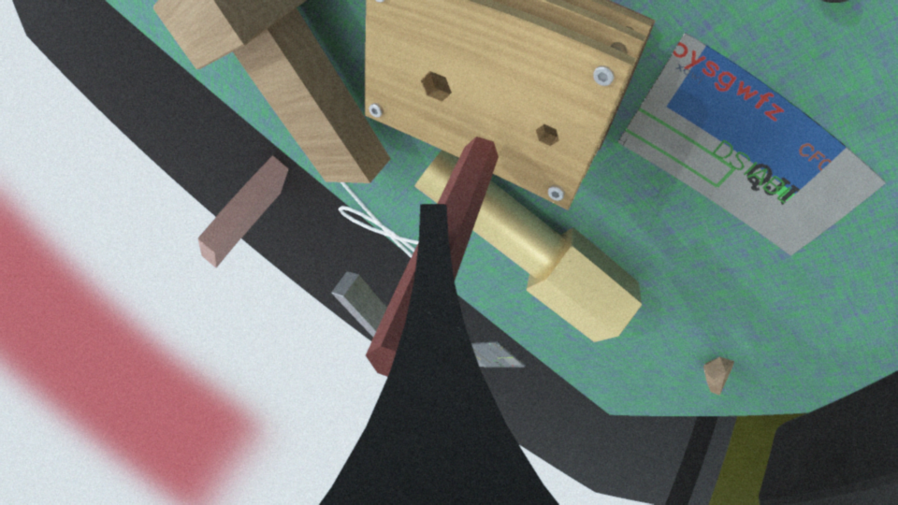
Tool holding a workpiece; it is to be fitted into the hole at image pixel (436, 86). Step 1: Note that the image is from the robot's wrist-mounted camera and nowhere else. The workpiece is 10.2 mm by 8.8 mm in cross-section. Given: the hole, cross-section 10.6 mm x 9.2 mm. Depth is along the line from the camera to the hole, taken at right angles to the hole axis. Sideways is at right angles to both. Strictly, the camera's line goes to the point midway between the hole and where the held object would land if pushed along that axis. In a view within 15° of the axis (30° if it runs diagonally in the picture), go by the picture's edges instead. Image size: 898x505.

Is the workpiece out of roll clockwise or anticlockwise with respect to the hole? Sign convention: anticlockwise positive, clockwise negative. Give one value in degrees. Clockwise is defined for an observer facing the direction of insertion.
0
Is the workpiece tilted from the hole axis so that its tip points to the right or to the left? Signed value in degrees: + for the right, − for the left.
-6
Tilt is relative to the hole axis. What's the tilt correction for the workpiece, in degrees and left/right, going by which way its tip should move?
6° right
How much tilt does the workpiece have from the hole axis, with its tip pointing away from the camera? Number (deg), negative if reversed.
15
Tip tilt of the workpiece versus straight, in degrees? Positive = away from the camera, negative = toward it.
+15°
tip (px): (481, 151)
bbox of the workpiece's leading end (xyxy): [465, 136, 498, 166]
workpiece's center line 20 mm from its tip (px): (466, 188)
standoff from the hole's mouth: 9.4 mm
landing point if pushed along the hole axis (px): (495, 135)
